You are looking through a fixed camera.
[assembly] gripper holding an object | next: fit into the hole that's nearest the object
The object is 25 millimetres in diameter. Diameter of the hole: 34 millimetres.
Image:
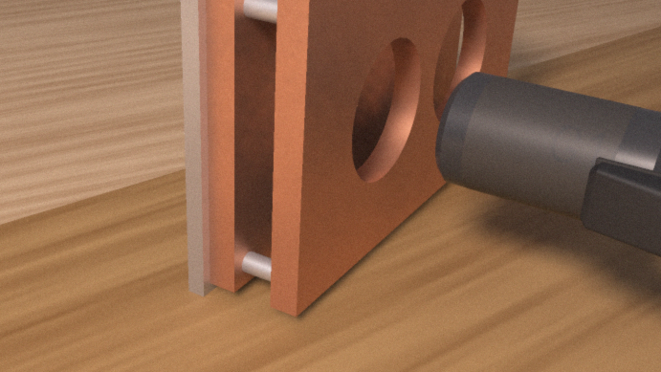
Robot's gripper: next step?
It's lined up and straight, so push it straight in.
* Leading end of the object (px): (455, 125)
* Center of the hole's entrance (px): (387, 111)
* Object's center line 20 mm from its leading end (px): (544, 148)
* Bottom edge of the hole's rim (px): (368, 182)
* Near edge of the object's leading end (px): (439, 121)
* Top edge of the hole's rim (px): (407, 38)
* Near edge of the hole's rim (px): (357, 103)
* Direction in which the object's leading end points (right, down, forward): [-0.84, -0.29, 0.46]
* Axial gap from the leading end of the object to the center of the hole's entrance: 17.1 mm
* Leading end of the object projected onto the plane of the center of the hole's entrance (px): (386, 108)
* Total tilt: 0°
